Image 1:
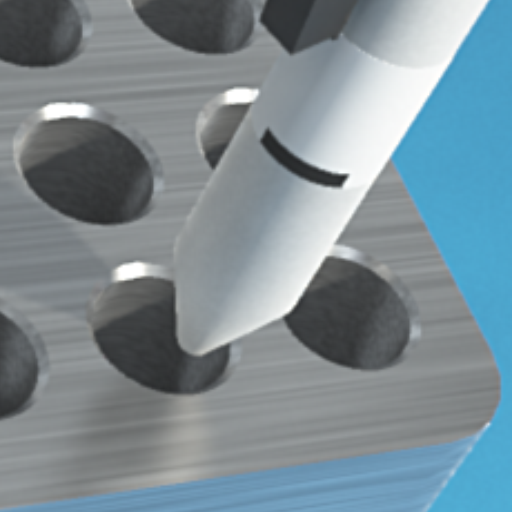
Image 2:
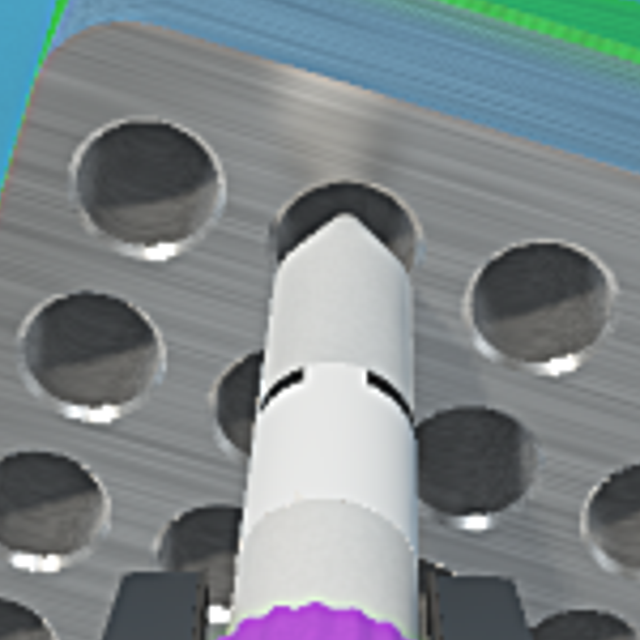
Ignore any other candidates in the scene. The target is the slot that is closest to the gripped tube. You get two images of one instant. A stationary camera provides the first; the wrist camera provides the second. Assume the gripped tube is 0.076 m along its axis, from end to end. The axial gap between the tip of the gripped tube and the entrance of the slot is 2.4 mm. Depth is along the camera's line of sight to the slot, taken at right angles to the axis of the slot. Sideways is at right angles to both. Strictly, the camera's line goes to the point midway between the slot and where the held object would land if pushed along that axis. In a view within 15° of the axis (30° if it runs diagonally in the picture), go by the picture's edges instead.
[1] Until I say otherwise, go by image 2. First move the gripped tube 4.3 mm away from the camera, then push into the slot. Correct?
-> No. Swing the gripped tube's back end 2° right, pivoting on its tip. Then make that move, and slide it straight in.
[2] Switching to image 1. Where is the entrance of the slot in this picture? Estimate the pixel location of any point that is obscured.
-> (164, 328)
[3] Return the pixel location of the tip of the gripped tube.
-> (192, 342)
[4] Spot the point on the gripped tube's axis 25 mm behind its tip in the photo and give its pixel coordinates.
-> (274, 206)
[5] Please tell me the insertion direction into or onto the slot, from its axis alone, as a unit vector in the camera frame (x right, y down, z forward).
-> [-0.28, 0.56, 0.78]
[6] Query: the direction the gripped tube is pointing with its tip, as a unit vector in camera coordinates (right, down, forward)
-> [-0.32, 0.57, 0.76]
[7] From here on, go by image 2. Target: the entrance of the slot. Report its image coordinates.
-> (346, 249)
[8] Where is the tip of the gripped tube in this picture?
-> (345, 229)
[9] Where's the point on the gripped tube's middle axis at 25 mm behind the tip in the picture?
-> (339, 353)
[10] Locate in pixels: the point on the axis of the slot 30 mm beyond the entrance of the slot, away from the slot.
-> (348, 405)
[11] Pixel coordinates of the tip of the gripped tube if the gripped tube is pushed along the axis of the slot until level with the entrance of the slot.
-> (345, 219)
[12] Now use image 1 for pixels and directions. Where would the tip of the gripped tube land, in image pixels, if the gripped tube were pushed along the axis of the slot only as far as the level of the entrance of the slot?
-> (186, 353)
